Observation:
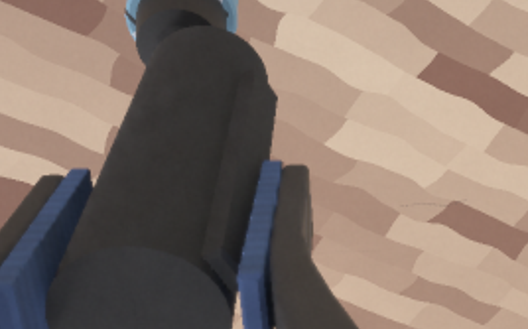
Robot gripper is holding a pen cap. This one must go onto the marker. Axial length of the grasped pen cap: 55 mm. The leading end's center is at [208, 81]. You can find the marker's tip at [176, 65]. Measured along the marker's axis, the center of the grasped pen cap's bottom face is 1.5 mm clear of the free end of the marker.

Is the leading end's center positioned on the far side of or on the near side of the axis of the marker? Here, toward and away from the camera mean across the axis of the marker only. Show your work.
Leading end at [208, 81], marker at [176, 65]
Gap along the axis ≈ 1.5 mm
Pushed straight on, it lands at [208, 76]
Its miss has a component of 7.6 px to the far side
Scale that way ≈ 5.71 px/mm
Offset = 7.6 / 5.71 = 1.3 mm
So: Far side

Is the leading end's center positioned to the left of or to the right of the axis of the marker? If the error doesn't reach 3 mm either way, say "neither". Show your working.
Leading end at [208, 81], marker at [176, 65]
Gap along the axis ≈ 1.5 mm
Pushed straight on, it lands at [208, 76]
Its miss has a component of 32.5 px right
Scale that way ≈ 6.88 px/mm
Offset = 32.5 / 6.88 = 4.7 mm
So: Right

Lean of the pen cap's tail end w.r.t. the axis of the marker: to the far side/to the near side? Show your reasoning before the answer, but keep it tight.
If it were straight, the pen cap would be seen about 33° from end-on
It's seen about 26° from end-on
Its tail end leans 33 - 26 = 7° to the near side, so its leading end points to the far side
So: Near side

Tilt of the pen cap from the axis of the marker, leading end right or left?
Right

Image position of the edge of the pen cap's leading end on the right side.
[268, 91]

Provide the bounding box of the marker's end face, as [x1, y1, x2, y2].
[162, 52, 191, 77]

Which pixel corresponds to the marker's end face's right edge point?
[191, 66]

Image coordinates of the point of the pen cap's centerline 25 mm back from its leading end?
[183, 167]

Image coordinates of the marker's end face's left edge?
[162, 63]

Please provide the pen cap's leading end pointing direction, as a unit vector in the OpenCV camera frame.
[-0.04, -0.55, 0.84]

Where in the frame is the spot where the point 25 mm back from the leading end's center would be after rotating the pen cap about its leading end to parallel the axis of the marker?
[201, 188]
